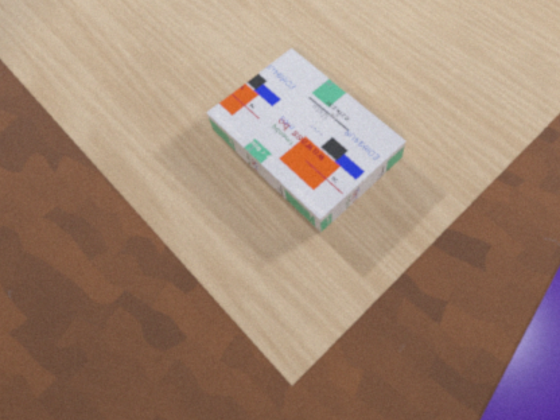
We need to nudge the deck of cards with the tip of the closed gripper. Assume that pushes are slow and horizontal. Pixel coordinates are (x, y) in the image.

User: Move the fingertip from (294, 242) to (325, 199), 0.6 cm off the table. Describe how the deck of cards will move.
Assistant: It slides, and turns counterclockwise by about 20° (seen from above).
